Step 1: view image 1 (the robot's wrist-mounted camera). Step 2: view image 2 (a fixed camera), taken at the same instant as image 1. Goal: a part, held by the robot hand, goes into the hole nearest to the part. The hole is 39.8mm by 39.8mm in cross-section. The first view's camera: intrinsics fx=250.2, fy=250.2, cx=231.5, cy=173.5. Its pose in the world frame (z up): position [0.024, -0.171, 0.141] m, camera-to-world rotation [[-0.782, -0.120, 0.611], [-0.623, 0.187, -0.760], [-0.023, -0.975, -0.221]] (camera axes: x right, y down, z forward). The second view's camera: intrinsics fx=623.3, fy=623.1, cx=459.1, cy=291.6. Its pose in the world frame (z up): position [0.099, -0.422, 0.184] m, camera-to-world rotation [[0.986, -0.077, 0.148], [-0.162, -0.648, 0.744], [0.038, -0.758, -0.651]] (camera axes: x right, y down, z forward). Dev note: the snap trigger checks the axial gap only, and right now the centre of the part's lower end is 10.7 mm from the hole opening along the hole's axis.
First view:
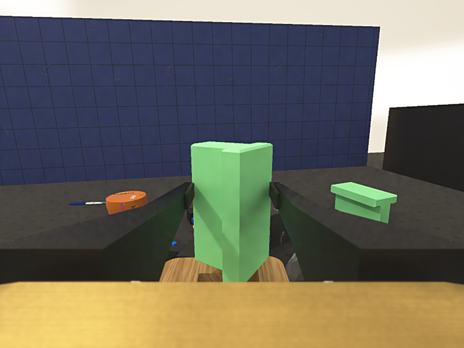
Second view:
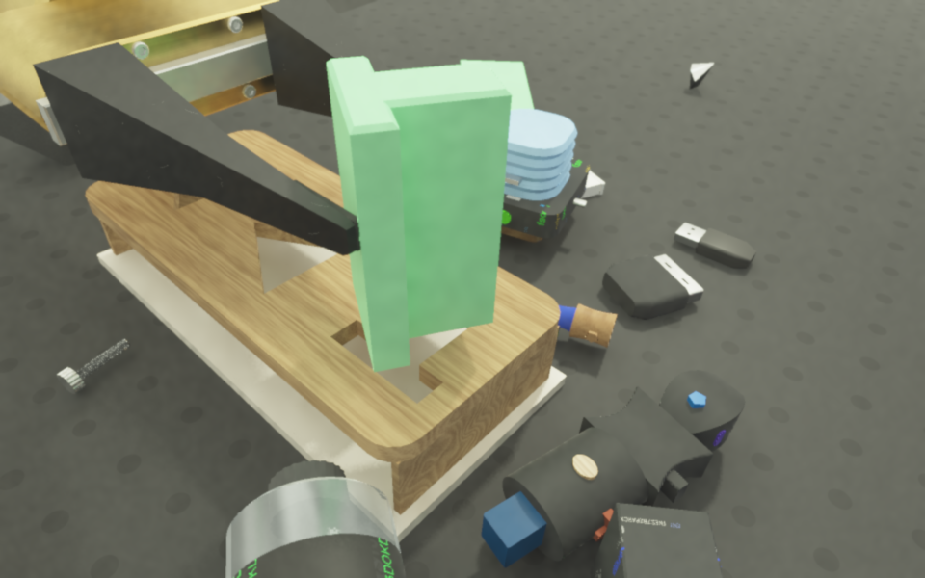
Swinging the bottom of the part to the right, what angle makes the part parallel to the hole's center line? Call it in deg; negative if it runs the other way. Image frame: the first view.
1
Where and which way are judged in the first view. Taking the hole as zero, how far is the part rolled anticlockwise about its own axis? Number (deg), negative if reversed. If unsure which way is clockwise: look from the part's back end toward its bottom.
-32
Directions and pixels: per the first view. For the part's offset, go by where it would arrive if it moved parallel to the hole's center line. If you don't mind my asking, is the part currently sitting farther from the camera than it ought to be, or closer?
farther
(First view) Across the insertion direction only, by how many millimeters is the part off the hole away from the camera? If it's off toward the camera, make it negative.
+3.4 mm
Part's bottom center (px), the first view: (227, 263)
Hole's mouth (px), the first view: (228, 281)
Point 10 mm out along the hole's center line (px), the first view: (227, 267)
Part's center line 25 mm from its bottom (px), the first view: (227, 227)
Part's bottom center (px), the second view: (424, 316)
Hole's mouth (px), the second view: (417, 335)
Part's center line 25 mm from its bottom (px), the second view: (423, 254)
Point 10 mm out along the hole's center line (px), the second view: (417, 313)
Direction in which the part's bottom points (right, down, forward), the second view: [-0.02, 0.75, 0.66]
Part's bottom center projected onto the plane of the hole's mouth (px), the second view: (424, 341)
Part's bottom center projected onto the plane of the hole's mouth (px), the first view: (228, 278)
